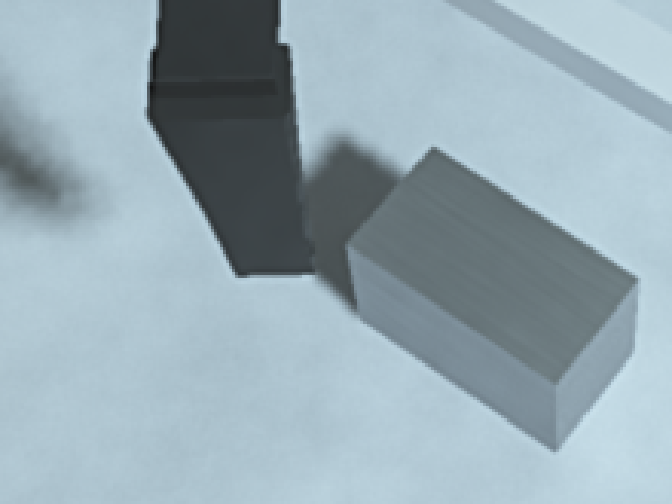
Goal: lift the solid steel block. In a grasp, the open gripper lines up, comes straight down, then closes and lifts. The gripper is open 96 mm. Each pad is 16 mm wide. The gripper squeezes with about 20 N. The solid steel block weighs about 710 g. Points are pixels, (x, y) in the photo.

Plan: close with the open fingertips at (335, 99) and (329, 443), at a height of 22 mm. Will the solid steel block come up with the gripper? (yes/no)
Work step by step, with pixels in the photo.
Way in: clear.
The fingers overlap it by 21 mm from their tips.
They meet a corner or a slope.
That's too steep for friction to hold.
Answer: no
